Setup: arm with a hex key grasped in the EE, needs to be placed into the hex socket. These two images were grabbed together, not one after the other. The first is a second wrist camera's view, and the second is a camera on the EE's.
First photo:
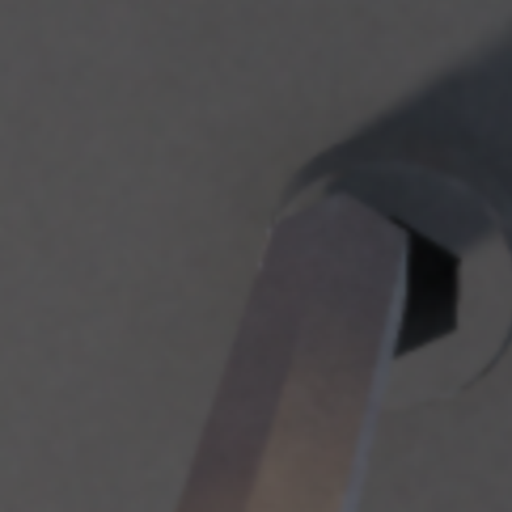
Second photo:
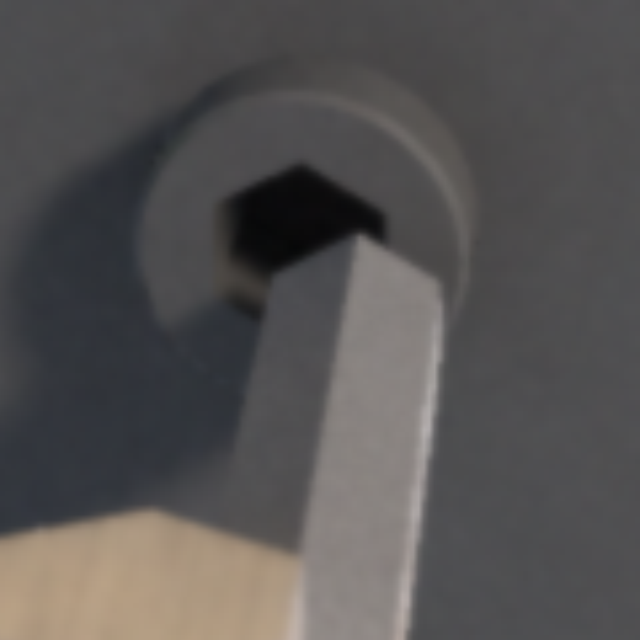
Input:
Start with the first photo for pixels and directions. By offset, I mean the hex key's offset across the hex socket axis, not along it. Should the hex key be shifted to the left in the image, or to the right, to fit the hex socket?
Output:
It should be shifted to the right.

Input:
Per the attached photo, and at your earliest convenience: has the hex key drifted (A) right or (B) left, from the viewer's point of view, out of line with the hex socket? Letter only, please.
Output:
B

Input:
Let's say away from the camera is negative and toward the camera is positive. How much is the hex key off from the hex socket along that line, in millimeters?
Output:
+2 mm

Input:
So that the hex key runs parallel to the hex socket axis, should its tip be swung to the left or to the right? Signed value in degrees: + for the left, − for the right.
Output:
2
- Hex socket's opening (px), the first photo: (390, 290)
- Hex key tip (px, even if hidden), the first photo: (341, 259)
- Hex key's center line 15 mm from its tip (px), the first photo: (308, 373)
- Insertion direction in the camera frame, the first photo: [0.07, -0.50, 0.86]
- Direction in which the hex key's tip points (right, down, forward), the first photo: [0.10, -0.50, 0.86]
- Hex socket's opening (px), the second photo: (300, 255)
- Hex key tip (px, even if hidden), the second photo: (357, 319)
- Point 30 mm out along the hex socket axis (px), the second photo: (208, 561)
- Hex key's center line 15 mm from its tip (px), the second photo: (331, 465)
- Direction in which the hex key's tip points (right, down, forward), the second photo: [0.03, -0.50, 0.86]
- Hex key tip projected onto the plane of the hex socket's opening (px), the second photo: (360, 306)
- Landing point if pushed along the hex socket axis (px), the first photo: (343, 249)
